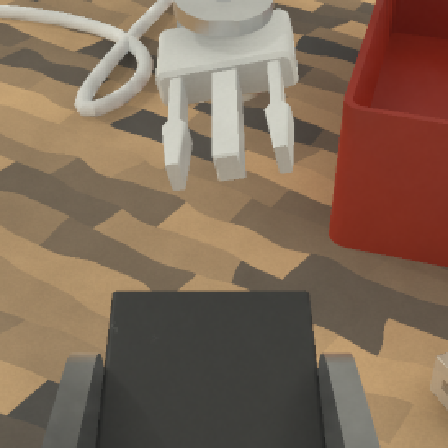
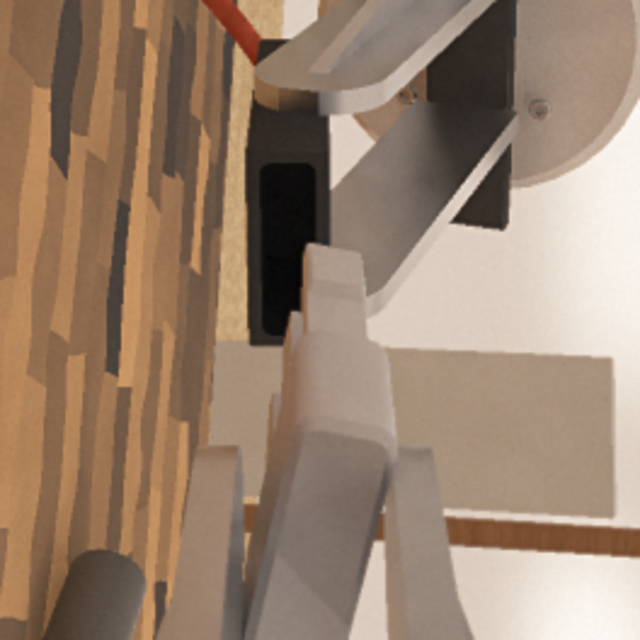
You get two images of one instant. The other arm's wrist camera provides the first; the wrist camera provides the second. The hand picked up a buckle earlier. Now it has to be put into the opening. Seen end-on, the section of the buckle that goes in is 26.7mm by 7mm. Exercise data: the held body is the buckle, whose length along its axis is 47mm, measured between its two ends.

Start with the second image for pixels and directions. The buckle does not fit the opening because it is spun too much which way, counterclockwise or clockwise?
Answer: clockwise
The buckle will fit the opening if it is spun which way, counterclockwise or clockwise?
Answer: counterclockwise
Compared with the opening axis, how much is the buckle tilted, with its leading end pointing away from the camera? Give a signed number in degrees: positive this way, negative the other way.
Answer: 0
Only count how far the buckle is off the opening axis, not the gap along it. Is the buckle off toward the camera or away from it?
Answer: toward
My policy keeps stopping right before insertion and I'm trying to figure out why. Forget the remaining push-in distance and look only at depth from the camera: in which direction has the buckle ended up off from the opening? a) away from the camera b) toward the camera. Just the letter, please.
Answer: b
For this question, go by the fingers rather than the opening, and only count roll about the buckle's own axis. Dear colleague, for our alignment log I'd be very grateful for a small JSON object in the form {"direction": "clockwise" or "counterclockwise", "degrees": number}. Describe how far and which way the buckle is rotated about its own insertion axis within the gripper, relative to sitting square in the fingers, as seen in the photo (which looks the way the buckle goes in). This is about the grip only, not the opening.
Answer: {"direction": "clockwise", "degrees": 12}
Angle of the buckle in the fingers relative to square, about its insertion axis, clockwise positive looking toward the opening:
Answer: +12°
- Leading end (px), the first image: (229, 168)
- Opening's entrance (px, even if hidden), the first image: (210, 314)
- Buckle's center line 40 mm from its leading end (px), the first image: (226, 51)
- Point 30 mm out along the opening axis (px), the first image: (210, 192)
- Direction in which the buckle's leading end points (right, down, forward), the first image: [0.00, 0.60, -0.80]
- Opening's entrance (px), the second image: (288, 250)
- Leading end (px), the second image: (314, 332)
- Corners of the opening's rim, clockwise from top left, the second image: (259, 163), (316, 162), (317, 335), (262, 335)
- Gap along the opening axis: 32.8 mm
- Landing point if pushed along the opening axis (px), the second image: (313, 229)
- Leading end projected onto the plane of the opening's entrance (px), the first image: (232, 299)
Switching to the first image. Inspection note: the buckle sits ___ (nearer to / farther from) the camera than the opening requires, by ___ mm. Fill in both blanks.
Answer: Nearer to, 3.7 mm
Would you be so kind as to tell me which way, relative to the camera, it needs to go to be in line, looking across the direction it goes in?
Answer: Away from the camera
